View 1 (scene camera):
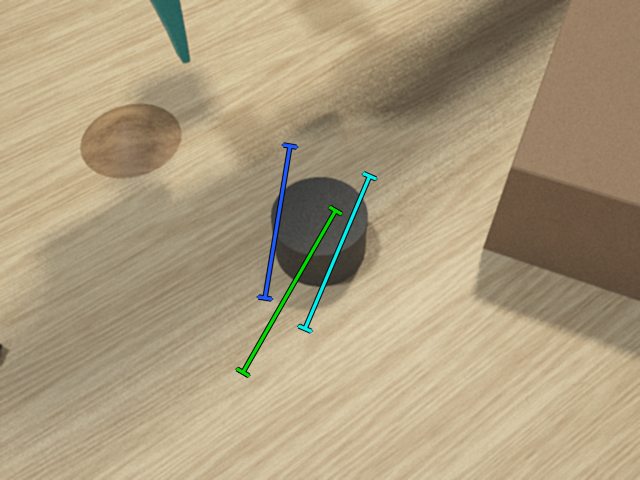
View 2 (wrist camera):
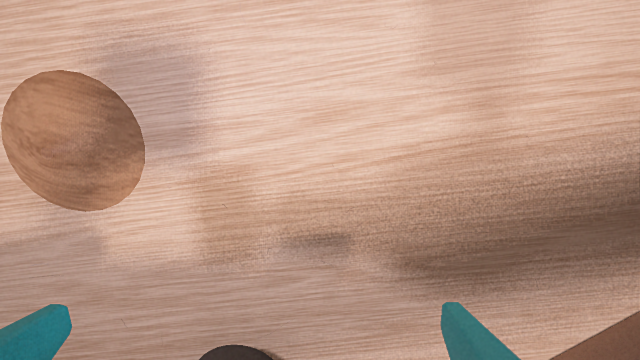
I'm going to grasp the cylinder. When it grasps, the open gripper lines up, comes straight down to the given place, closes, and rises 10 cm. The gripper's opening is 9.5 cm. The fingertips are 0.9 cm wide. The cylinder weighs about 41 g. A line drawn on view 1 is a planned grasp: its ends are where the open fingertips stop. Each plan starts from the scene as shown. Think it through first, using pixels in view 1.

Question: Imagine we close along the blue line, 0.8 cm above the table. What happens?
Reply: Open fingertips: [264, 298] and [290, 146]
Way in: clear.
The fingers overlap it by 2.1 cm from their tips.
They meet a corner or a slope.
That's too steep for friction to hold.
Answer: It slips out as the fingers close.

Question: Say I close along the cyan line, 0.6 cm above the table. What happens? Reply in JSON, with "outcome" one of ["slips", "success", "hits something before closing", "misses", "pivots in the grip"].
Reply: Open fingertips: [305, 328] and [369, 176]
Way in: clear.
The fingers overlap it by 2.2 cm from their tips.
Width at the pads: 4.4 cm
Once gripped, the pads press on it about 10° from head-on.
Weight: about 41 g
Center of mass: [319, 231], 1.0 cm horizontally from the middle of where it's gripped
The pads can hold that.
Answer: {"outcome": "success"}
